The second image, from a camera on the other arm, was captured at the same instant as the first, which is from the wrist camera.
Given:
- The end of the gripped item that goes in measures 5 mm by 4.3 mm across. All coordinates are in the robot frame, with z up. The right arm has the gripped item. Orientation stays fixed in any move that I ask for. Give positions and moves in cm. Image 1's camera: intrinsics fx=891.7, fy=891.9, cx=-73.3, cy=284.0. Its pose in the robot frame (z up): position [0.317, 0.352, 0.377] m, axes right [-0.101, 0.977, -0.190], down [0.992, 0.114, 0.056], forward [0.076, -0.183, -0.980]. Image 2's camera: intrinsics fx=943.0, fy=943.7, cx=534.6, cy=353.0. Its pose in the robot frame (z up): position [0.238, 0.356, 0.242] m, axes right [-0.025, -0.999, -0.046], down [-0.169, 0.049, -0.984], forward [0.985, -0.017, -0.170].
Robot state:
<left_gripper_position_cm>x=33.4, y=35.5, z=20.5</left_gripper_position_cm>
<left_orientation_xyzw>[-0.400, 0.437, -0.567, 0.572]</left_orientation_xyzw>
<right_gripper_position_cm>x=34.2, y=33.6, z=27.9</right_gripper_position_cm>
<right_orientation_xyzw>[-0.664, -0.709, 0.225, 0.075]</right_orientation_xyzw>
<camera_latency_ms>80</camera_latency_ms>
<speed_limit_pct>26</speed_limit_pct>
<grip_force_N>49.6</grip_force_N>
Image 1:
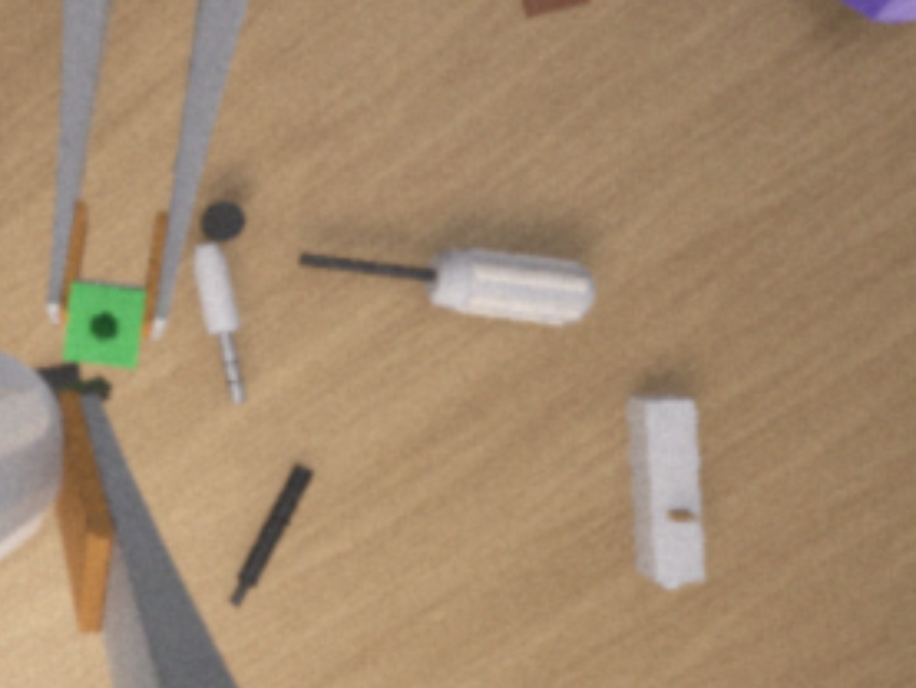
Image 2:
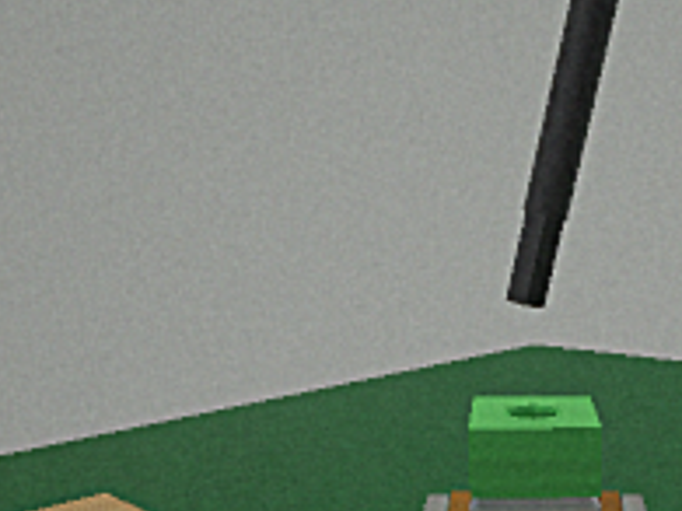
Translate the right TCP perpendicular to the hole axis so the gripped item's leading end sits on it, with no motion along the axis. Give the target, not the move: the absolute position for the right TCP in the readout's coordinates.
x=33.2, y=33.5, z=27.9
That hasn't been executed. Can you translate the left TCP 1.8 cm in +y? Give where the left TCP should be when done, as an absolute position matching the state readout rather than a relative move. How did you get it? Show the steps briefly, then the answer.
Now at x=33.4, y=35.5, z=20.5
Move by x=0.0, y=1.8, z=0.0
x: 33.4 + 0.0 = 33.4
y: 35.5 + 1.8 = 37.3
z: 20.5 + 0.0 = 20.5
So: x=33.4, y=37.3, z=20.5
